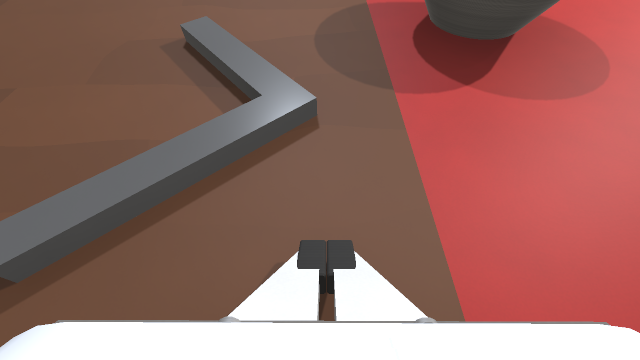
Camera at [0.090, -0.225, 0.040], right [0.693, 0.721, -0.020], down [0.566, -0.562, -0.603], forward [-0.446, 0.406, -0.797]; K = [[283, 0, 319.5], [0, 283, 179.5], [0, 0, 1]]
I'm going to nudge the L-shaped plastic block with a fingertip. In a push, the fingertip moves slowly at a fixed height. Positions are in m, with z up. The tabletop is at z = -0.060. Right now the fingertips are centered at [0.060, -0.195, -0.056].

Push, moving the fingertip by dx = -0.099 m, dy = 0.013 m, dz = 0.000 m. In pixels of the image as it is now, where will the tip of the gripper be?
[213, 107]

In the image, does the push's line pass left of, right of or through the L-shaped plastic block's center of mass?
Through it

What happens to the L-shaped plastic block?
It slides along with almost no turn.
